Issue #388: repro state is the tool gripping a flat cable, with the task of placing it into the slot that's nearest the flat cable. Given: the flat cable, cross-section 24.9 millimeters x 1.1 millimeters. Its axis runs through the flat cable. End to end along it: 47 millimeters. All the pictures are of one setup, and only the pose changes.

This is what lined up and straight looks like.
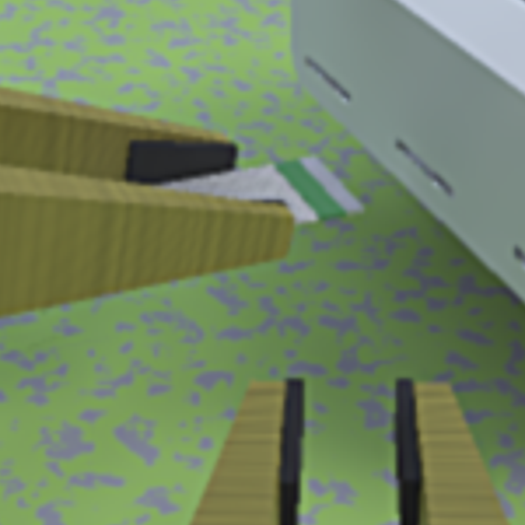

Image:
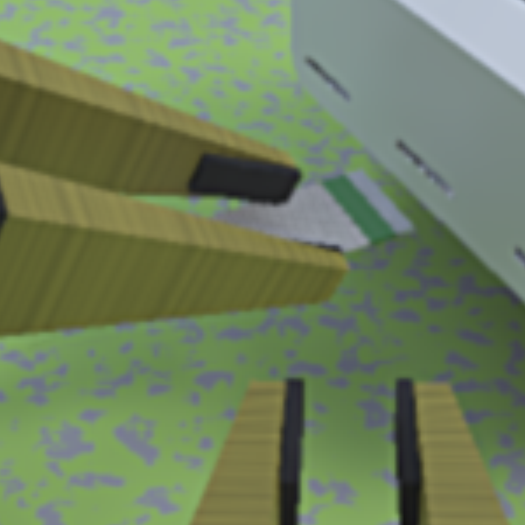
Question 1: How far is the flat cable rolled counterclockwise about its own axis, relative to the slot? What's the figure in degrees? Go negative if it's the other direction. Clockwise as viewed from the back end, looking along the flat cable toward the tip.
-4

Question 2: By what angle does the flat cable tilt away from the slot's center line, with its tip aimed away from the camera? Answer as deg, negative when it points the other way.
-3

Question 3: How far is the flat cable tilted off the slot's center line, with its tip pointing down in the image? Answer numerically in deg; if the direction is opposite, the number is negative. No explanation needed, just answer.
-6

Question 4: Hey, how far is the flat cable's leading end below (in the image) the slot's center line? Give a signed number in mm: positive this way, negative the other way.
5.2

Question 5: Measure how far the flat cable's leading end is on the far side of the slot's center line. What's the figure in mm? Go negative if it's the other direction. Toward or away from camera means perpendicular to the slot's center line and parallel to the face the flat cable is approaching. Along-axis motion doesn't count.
-1.1

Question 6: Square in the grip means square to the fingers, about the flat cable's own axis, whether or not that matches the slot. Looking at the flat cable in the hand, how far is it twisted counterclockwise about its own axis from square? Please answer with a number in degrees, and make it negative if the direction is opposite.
11
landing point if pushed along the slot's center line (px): (430, 190)
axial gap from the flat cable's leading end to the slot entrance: 10.2 mm

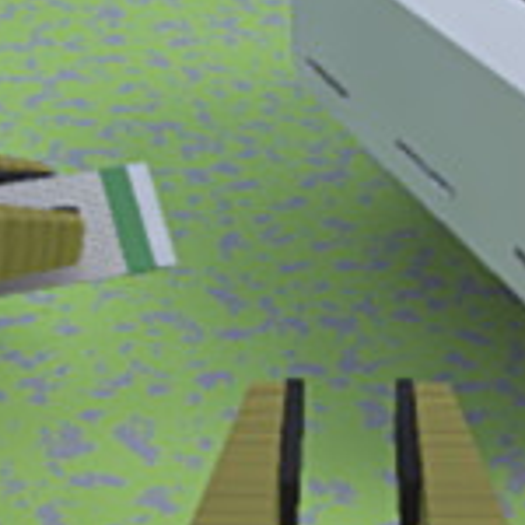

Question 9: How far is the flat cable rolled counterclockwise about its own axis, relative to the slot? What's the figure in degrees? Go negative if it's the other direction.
-29

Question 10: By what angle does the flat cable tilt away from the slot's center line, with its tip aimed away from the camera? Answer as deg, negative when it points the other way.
-2

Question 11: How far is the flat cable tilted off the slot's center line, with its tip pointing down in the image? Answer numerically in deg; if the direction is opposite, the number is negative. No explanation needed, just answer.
1

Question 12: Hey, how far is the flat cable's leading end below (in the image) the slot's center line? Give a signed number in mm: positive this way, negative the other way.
-0.7

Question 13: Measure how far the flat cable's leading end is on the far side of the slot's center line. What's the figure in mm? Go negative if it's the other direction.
6.5

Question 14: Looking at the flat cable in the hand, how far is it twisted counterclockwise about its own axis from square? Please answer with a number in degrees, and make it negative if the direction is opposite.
-29
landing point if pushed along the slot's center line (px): (410, 166)
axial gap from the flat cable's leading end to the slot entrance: 57.0 mm
